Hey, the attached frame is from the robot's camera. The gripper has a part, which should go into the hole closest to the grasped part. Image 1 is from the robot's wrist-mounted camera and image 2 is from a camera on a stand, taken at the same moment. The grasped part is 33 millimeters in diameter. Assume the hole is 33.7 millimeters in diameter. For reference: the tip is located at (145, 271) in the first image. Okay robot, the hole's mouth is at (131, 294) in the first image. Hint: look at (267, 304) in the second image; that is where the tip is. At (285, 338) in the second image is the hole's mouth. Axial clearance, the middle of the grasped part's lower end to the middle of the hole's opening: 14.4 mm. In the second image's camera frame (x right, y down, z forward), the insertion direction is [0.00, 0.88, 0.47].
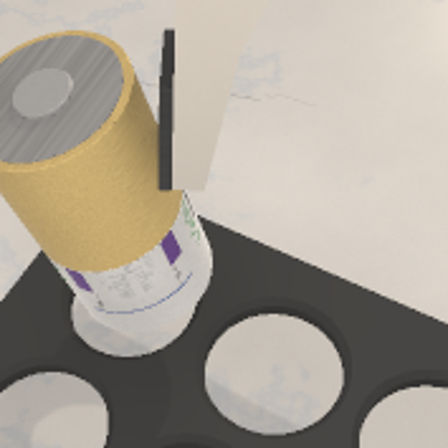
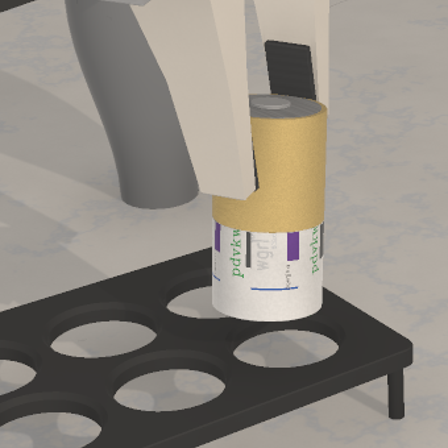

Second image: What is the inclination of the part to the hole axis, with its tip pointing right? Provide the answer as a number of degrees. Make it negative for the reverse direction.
-4
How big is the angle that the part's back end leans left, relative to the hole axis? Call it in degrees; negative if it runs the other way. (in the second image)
-4
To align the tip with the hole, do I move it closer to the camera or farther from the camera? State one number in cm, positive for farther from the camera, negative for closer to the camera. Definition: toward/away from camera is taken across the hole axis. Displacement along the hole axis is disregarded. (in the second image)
0.42
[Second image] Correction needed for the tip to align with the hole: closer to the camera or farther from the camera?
farther
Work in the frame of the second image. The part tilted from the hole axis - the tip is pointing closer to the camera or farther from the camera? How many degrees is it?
8° closer
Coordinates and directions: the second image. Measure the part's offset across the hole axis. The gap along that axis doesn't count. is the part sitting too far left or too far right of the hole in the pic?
too far left
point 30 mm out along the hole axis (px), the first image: (109, 228)
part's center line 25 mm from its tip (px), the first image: (111, 212)
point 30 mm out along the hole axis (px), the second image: (280, 250)
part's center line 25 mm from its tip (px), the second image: (268, 224)
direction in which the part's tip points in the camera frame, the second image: [-0.06, 0.94, 0.34]
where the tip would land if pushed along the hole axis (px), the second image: (269, 345)
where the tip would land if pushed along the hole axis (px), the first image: (154, 301)
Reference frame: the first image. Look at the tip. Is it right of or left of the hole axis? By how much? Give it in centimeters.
0.51 cm right
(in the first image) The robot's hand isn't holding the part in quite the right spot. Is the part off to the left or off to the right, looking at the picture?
It's off to the right.
